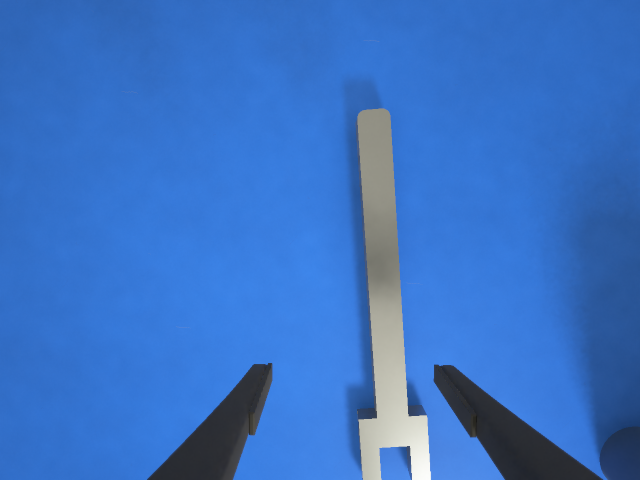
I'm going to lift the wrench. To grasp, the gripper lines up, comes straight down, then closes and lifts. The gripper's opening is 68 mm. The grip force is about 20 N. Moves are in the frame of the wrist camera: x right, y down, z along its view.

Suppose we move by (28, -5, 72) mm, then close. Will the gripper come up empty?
No.
